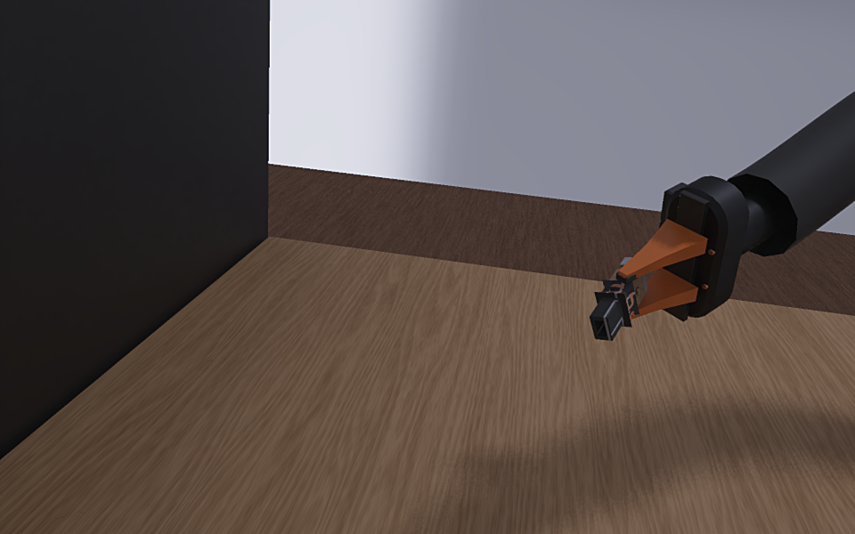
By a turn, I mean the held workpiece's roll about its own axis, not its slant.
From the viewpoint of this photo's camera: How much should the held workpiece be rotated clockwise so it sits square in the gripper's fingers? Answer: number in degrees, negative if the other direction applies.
17

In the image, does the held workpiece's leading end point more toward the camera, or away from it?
toward
